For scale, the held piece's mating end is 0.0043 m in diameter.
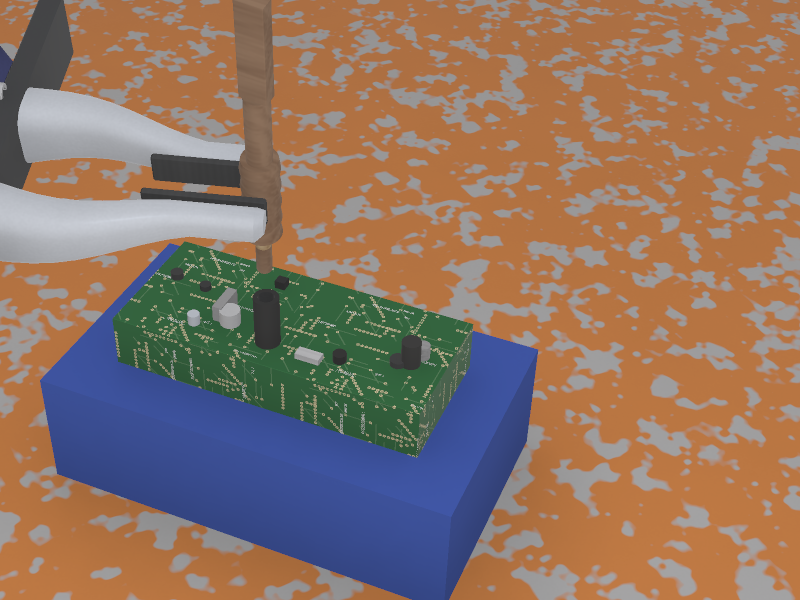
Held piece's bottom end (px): (264, 268)
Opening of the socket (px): (266, 297)
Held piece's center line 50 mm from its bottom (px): (258, 130)
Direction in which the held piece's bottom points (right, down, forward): [-0.05, 0.63, 0.77]
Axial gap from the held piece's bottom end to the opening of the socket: 9.9 mm
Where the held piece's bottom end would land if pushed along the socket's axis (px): (265, 297)

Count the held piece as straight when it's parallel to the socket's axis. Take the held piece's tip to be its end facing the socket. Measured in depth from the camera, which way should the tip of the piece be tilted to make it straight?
Toward the camera

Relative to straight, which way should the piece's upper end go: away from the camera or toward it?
Its upper end should go away from the camera.
